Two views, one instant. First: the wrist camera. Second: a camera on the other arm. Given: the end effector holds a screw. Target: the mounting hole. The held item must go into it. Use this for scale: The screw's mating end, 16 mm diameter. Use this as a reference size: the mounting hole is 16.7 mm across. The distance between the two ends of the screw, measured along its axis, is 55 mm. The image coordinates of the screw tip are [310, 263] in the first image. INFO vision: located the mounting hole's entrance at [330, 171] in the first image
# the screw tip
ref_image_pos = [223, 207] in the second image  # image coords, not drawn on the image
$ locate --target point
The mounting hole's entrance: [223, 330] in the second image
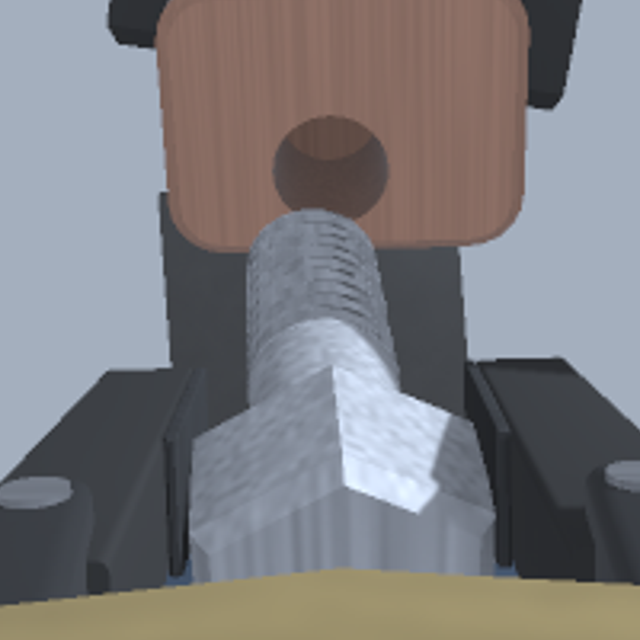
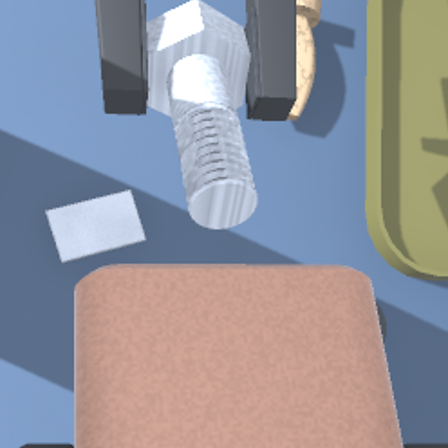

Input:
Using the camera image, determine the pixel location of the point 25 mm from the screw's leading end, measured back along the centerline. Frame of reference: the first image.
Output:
[323, 387]

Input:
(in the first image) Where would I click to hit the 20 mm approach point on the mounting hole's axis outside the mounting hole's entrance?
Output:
[332, 224]

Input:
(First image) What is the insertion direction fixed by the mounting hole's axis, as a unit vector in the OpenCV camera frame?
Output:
[0.00, -0.36, 0.93]

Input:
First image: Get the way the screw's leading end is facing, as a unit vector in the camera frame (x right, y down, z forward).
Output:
[-0.06, -0.46, 0.89]

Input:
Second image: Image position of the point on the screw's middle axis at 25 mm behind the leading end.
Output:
[207, 127]

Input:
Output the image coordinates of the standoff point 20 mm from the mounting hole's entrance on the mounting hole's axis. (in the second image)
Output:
[215, 245]

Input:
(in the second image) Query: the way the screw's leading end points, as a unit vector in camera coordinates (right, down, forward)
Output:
[0.17, 0.86, -0.48]

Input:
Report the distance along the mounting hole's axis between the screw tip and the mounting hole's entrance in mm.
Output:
30.4 mm

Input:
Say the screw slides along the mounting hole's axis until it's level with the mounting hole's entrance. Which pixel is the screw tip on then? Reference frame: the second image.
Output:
[236, 331]

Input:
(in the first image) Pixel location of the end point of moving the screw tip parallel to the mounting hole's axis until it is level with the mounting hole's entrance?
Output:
[311, 177]

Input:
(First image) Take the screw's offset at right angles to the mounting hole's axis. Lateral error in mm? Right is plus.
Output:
-2.8 mm

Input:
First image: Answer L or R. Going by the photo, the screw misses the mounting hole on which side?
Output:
L

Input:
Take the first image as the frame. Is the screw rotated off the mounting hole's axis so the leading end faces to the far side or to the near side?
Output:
near side

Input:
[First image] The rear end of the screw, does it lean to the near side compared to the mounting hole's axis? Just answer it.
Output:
no

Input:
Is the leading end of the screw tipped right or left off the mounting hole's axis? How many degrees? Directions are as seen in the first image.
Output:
3° left

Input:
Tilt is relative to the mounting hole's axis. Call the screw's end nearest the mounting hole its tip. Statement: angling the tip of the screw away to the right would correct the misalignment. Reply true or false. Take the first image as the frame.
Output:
true

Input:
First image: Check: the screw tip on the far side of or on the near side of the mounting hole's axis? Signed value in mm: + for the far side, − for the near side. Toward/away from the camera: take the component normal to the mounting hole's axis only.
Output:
+0.8

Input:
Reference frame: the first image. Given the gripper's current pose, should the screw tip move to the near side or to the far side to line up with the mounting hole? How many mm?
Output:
0.8 mm to the near side

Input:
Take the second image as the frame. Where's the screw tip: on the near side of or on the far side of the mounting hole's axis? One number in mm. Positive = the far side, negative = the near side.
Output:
+1.3

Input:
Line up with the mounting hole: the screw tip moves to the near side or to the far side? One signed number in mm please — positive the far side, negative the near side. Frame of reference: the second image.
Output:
-1.3
